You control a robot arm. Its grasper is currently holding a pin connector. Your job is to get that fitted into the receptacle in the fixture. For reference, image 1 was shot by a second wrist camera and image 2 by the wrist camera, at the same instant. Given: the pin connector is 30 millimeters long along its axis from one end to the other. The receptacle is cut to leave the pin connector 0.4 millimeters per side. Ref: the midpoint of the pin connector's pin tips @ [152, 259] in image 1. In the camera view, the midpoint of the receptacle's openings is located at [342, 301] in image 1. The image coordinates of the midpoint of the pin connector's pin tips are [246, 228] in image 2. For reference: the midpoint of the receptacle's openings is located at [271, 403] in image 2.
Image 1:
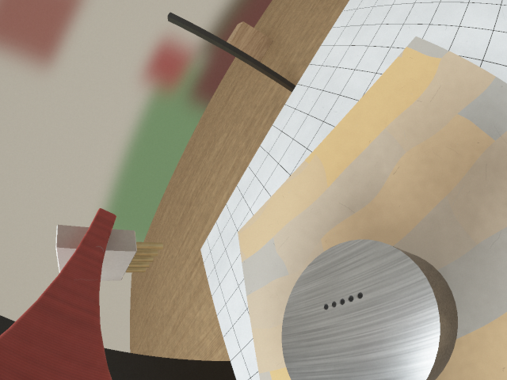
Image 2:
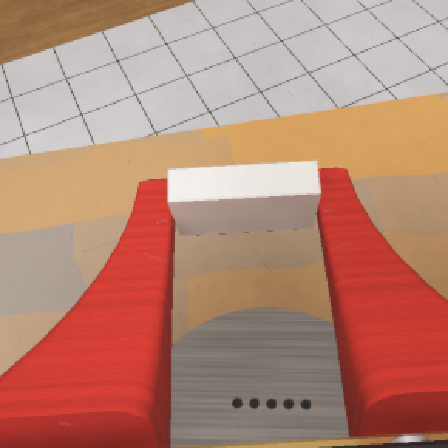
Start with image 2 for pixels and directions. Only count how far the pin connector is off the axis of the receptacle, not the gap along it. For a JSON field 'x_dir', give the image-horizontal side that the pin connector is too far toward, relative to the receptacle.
left
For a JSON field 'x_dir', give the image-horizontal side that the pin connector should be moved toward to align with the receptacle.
right
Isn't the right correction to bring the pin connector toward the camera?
Yes
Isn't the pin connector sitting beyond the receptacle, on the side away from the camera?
Yes
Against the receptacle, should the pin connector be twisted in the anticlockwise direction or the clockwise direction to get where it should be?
clockwise
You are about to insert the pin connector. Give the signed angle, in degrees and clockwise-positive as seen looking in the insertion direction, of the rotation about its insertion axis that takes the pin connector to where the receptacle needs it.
+4°
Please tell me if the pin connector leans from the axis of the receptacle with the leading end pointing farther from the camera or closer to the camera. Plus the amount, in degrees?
farther, 16°
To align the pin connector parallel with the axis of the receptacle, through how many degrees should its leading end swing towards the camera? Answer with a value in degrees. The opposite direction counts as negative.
16
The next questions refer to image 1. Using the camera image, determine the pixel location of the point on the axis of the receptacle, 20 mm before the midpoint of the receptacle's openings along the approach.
[313, 299]
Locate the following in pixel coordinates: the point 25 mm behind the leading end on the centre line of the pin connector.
[73, 256]
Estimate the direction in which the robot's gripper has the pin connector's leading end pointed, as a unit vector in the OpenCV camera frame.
[0.76, 0.11, 0.64]
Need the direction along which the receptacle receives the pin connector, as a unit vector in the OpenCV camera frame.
[0.81, 0.34, 0.49]
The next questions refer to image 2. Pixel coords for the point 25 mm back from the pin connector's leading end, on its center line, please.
[243, 189]
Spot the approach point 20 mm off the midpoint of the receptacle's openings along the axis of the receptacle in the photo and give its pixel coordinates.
[271, 377]
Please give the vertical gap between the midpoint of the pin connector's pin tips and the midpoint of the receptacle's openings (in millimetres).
85.2 mm
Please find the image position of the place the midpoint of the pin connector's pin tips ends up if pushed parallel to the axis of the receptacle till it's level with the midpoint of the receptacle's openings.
[252, 380]
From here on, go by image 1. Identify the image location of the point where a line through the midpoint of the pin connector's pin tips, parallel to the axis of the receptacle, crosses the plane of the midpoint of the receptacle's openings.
[331, 292]
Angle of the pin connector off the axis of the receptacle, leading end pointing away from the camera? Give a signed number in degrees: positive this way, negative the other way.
6
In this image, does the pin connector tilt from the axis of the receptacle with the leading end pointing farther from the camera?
yes
